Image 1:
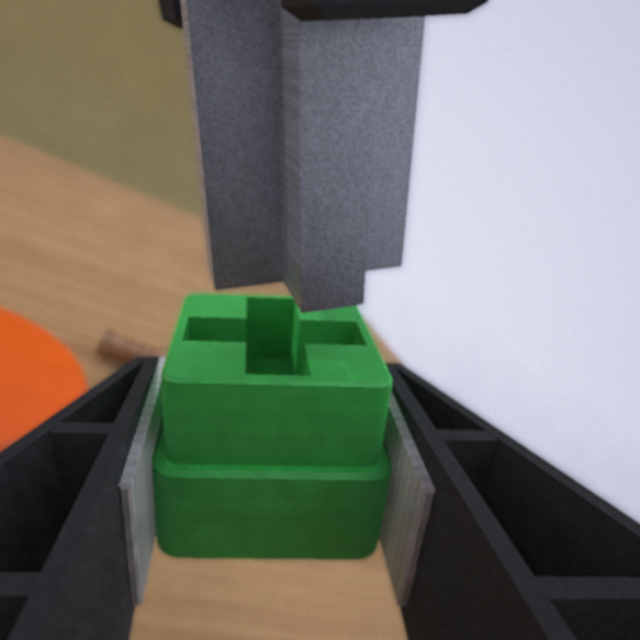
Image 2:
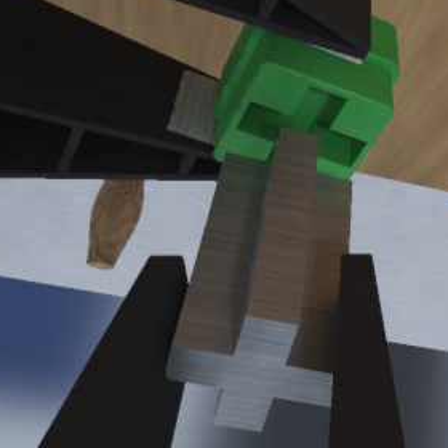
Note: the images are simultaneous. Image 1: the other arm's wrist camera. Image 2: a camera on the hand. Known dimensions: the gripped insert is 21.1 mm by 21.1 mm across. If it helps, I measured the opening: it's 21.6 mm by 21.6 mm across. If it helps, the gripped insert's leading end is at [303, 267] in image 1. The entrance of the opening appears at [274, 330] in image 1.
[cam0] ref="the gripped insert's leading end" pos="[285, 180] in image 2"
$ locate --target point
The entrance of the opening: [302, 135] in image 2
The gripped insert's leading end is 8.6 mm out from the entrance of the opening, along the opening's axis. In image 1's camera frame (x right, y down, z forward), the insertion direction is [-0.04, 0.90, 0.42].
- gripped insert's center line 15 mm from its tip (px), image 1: [302, 128]
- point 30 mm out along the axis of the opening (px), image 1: [289, 55]
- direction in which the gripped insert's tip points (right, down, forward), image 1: [0.04, 0.87, 0.50]
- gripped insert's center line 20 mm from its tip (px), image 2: [271, 271]
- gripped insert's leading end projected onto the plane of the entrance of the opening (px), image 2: [289, 144]
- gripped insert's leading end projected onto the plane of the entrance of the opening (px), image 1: [298, 335]

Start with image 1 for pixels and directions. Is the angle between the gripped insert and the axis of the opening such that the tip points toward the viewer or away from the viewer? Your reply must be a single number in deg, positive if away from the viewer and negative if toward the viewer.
5

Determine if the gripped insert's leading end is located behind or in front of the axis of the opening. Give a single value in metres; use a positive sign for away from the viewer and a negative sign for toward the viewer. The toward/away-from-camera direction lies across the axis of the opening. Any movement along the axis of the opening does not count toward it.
-0.0010

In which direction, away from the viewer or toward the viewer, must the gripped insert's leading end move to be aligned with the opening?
away

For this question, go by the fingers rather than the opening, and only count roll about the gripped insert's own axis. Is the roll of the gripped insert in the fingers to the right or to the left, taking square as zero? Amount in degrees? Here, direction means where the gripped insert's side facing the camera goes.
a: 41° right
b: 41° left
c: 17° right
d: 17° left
d

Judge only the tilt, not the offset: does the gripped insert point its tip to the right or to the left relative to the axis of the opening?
right

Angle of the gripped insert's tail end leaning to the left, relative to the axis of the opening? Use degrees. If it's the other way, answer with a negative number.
5

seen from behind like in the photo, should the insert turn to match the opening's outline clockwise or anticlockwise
clockwise

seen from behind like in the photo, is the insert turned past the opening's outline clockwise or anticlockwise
anticlockwise

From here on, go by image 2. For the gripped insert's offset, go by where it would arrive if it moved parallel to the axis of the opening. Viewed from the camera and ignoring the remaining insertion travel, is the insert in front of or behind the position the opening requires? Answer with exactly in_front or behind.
behind

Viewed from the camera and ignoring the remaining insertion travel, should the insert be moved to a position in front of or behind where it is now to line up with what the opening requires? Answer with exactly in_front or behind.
in_front
